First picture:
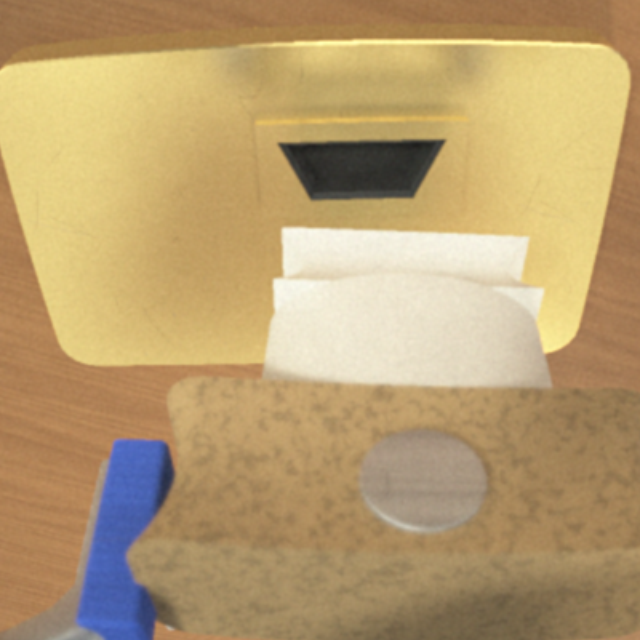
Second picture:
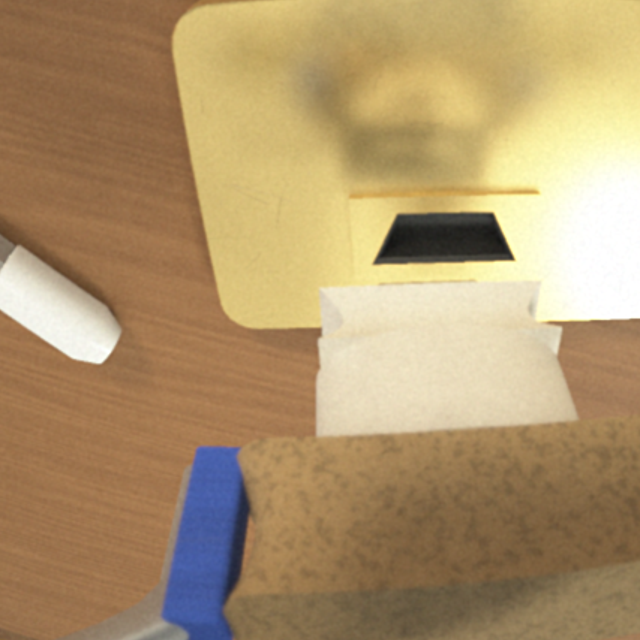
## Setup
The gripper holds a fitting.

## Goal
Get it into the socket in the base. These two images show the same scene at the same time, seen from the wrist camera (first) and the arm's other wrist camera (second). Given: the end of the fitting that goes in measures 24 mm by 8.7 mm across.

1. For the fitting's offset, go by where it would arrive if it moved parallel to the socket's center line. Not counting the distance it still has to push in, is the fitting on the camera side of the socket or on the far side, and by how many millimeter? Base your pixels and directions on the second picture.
On the camera side, 3 mm.
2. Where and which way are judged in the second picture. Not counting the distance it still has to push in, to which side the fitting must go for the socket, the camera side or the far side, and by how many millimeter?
To the far side, 3 mm.
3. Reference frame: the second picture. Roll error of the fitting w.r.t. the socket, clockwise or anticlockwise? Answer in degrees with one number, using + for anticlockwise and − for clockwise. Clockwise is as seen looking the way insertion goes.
-2
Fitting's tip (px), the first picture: (401, 254)
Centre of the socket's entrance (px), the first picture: (362, 170)
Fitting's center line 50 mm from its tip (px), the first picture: (414, 552)
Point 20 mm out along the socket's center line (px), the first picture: (369, 237)
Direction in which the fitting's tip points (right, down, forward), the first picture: [0.04, -0.61, 0.79]
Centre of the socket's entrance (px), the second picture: (445, 238)
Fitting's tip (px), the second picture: (426, 301)
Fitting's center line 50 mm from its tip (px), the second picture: (474, 576)
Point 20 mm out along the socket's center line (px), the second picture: (453, 304)
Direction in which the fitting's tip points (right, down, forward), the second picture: [-0.08, -0.61, 0.79]
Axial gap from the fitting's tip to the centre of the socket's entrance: 22 mm
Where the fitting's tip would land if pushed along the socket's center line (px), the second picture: (420, 229)
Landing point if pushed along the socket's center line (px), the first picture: (389, 180)
